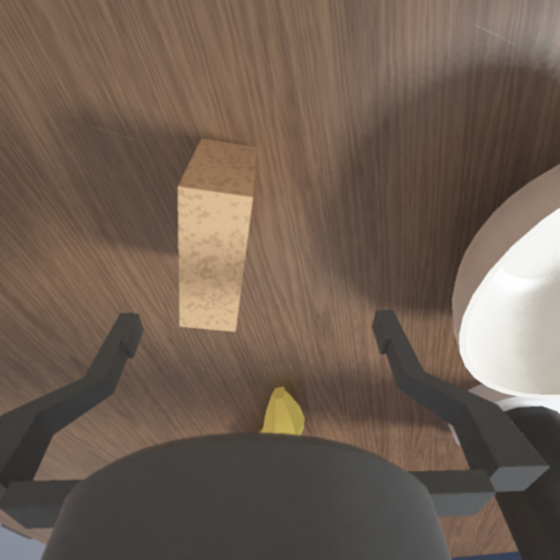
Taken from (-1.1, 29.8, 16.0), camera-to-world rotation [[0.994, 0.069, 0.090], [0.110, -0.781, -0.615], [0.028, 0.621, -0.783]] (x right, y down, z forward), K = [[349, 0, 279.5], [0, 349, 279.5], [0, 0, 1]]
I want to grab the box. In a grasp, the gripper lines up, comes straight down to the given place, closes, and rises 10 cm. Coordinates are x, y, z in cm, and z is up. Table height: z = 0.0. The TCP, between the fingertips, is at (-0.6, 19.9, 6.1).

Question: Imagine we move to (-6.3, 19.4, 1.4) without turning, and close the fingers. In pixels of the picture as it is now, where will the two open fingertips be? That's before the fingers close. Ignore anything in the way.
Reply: (50, 253) and (238, 252)

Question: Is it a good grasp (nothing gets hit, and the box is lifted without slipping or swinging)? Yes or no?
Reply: No

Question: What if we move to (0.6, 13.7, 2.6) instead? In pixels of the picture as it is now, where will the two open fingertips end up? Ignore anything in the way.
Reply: (192, 355) and (349, 352)

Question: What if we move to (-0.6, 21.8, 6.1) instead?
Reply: (134, 283) and (387, 280)

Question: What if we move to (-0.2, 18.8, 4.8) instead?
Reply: (161, 318) and (367, 315)
